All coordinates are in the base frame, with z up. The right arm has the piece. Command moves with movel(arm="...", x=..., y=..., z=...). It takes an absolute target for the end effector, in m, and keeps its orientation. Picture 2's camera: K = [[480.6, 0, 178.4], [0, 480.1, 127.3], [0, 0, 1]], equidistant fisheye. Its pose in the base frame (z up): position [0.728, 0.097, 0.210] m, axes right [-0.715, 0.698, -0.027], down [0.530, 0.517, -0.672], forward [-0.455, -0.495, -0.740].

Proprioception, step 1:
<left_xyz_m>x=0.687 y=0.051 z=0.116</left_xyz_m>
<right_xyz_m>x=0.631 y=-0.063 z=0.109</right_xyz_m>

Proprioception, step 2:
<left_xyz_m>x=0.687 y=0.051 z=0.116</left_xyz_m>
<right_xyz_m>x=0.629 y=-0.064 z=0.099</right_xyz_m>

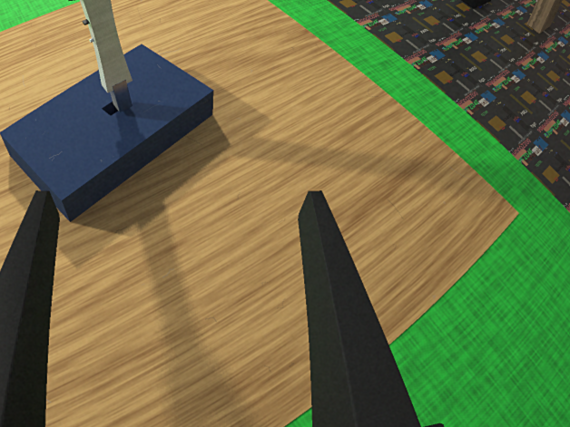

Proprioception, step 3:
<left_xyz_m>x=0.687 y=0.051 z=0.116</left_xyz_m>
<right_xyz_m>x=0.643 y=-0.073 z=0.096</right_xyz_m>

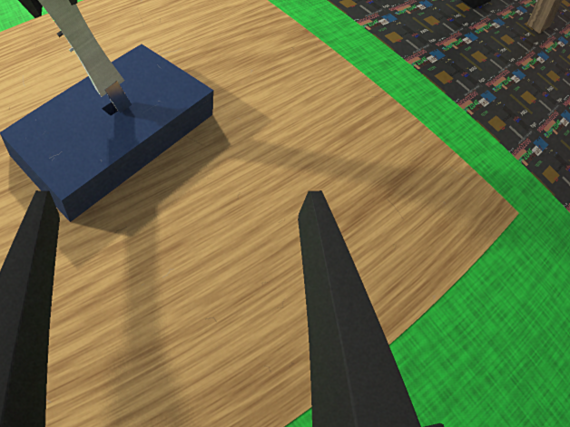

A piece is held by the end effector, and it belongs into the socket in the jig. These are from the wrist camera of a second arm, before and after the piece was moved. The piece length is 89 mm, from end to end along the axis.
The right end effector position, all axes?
x=0.643 y=-0.073 z=0.096
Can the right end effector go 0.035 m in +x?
movel(arm="right", x=0.678, y=-0.073, z=0.096)
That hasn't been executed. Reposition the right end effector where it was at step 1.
movel(arm="right", x=0.631, y=-0.063, z=0.109)
